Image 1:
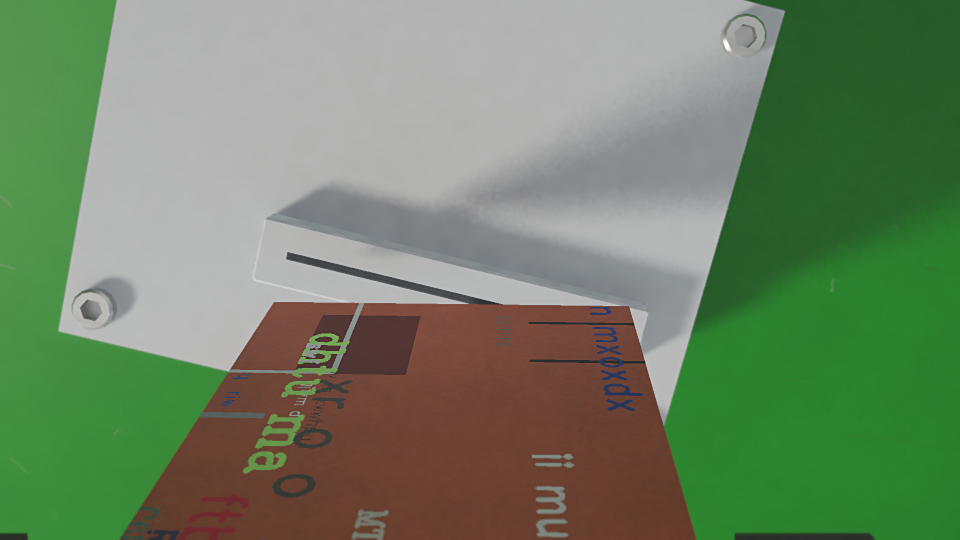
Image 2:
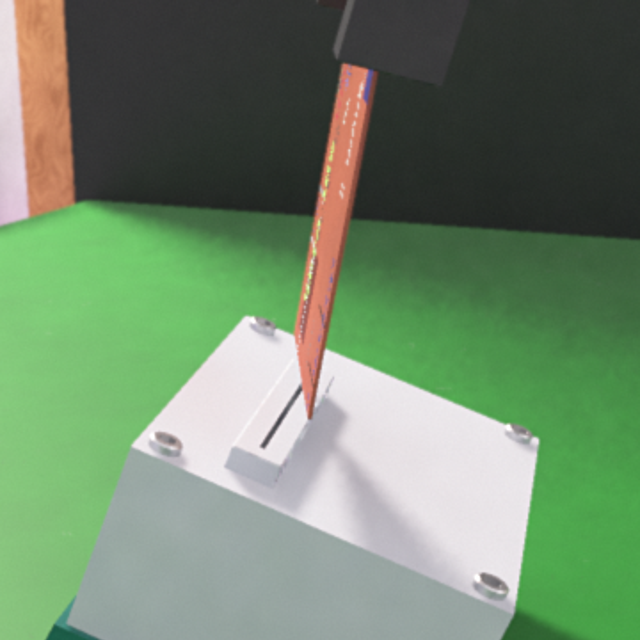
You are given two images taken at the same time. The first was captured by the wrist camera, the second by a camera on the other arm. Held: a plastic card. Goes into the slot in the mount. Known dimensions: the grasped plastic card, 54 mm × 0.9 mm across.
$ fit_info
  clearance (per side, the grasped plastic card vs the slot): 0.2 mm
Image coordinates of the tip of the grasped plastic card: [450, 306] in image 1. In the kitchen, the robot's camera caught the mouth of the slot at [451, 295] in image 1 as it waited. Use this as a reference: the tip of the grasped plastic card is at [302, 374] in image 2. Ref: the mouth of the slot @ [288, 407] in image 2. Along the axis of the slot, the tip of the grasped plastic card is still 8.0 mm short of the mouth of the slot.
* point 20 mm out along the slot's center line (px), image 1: [447, 324]
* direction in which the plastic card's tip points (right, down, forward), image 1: [0.04, -0.35, 0.94]
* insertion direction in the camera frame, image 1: [0.00, -0.16, 0.99]
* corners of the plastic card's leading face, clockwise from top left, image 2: [294, 336], [298, 337], [311, 417], [306, 416]
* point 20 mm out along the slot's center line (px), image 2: [323, 323]
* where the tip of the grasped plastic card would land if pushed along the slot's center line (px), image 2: [288, 407]
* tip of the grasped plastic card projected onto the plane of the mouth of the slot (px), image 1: [452, 295]
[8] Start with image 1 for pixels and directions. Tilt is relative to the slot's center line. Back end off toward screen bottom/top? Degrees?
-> Toward screen bottom, 11°
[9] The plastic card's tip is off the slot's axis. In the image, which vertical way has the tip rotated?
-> Up
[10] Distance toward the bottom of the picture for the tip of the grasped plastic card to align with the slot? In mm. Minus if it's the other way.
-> 0.0
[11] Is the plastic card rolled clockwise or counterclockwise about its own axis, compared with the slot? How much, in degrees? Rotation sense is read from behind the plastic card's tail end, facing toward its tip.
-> 14° counterclockwise
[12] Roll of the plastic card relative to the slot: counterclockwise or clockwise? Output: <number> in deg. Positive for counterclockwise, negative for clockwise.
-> 14
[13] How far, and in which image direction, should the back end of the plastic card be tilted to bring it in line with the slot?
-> 2° to the right
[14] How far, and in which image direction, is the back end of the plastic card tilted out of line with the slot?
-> 2° to the left
